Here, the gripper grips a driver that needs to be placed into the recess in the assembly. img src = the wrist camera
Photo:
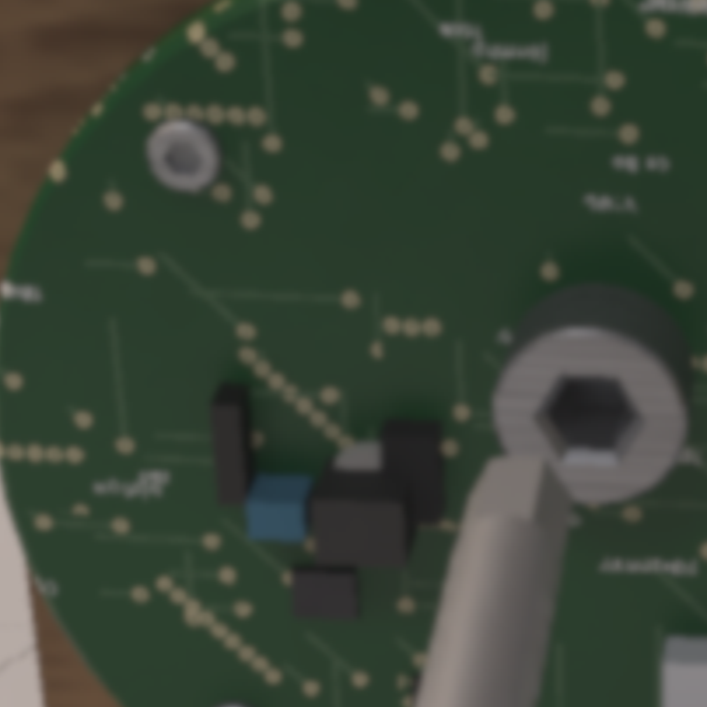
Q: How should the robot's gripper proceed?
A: Turn the driver 3° clockwise, as seen from its back end. Move the driver 3.7 mm to the right and 14.0 mm away from the viewer. Then guide it straight in.

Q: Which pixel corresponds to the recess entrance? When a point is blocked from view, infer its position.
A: (589, 419)

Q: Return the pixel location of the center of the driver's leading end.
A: (522, 494)

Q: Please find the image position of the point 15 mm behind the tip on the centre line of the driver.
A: (500, 597)

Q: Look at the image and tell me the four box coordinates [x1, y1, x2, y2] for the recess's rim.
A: [546, 383, 631, 455]

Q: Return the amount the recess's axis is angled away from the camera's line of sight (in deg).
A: 26

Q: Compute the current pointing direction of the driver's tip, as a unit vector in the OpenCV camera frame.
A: [-0.02, -0.55, 0.84]

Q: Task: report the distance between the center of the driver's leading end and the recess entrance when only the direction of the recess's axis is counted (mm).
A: 43.2

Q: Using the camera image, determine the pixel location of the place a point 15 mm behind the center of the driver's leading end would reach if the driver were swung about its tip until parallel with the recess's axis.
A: (496, 593)

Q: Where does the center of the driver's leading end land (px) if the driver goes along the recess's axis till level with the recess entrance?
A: (583, 262)

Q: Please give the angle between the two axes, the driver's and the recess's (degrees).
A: 2
